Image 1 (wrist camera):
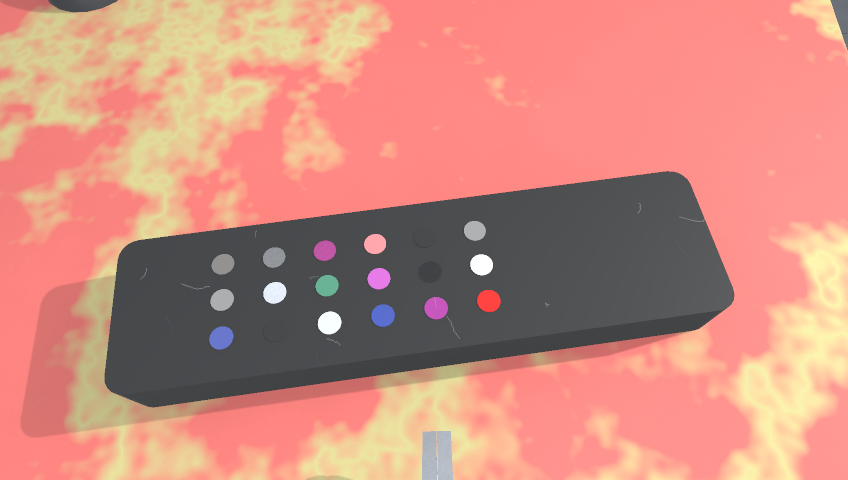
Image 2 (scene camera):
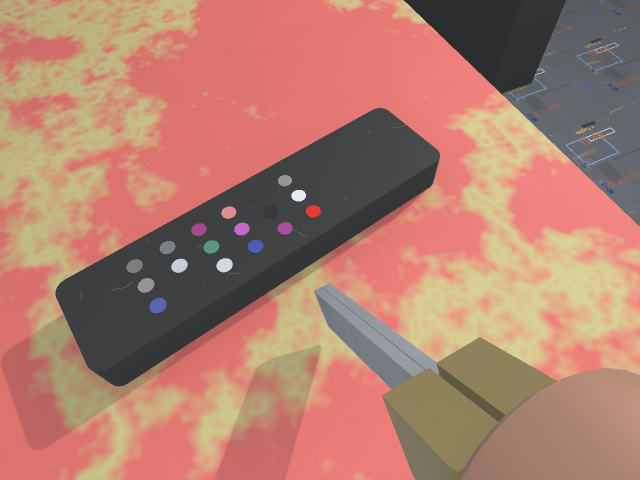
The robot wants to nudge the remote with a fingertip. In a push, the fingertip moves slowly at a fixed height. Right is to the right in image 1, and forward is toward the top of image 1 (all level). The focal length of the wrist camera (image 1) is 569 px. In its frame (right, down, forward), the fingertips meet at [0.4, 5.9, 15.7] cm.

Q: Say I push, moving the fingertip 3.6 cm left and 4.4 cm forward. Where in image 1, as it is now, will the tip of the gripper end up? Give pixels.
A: [320, 306]

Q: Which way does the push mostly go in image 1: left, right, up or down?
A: up

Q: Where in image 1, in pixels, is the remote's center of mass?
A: [418, 285]

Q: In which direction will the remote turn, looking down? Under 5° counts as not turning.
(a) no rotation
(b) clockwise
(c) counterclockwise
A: b
